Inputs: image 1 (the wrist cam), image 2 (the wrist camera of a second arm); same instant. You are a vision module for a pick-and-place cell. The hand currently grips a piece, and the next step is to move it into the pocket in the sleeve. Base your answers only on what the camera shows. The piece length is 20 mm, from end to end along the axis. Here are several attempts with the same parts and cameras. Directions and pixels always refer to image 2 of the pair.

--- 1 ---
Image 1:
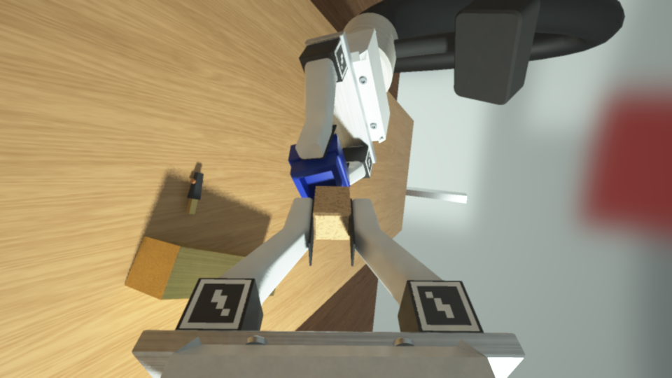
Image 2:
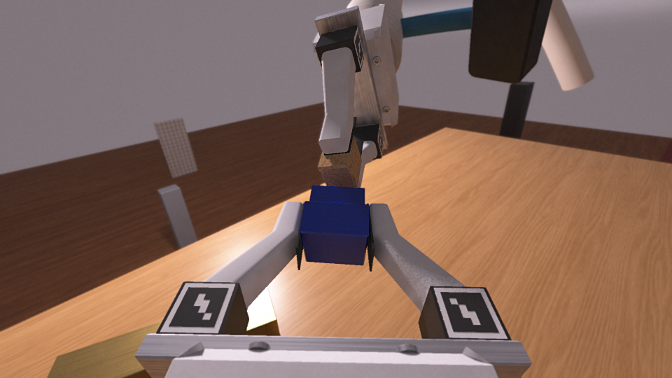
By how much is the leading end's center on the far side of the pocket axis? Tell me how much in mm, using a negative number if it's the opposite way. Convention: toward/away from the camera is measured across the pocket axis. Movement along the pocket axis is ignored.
-6.0

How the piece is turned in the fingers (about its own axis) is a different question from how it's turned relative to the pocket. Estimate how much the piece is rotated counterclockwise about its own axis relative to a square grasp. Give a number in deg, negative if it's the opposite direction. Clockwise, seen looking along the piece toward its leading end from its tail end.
0

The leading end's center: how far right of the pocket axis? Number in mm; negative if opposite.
-1.4

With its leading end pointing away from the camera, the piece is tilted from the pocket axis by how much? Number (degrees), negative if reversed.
1

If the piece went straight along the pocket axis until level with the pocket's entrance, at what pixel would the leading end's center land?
(336, 193)

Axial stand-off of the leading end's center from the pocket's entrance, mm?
9.2 mm

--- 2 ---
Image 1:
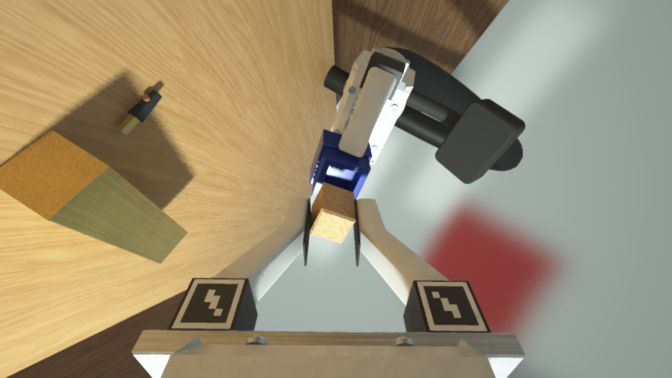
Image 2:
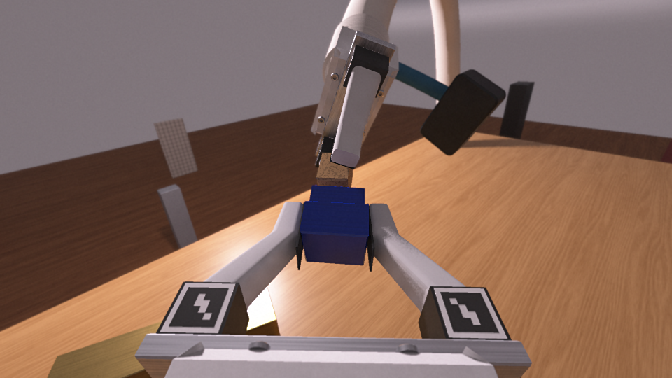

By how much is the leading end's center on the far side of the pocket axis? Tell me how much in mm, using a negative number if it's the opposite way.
3.5

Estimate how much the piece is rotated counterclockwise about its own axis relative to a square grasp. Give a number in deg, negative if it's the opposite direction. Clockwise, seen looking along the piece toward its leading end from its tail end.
-22

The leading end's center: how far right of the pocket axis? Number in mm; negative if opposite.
-3.1

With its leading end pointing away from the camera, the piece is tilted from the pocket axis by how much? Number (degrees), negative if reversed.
-2

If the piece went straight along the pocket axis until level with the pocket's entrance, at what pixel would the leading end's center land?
(331, 205)

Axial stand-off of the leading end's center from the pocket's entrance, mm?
9.7 mm

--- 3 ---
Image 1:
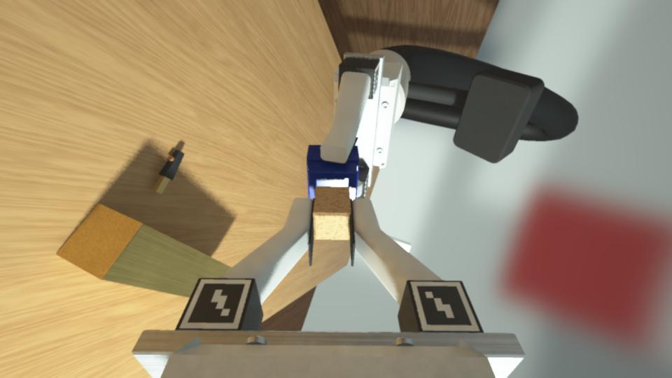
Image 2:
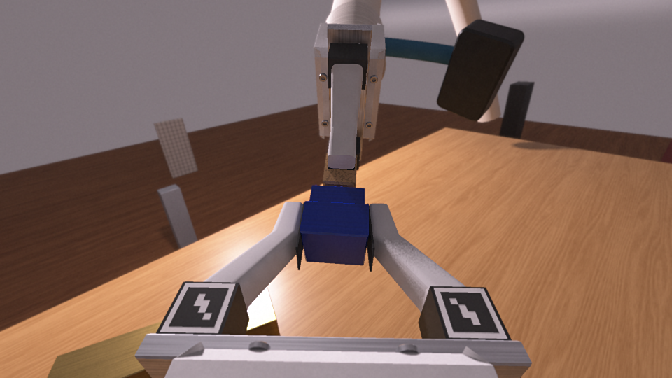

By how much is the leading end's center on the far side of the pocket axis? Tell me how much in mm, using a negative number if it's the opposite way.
0.0

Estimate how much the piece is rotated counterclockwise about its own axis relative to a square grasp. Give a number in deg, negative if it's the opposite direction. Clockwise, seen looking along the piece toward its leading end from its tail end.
0

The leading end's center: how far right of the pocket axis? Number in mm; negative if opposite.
0.0

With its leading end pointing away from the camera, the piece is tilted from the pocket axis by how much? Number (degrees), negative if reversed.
0

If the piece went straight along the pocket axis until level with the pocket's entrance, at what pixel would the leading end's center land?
(338, 201)

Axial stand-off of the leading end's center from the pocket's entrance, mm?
4.9 mm
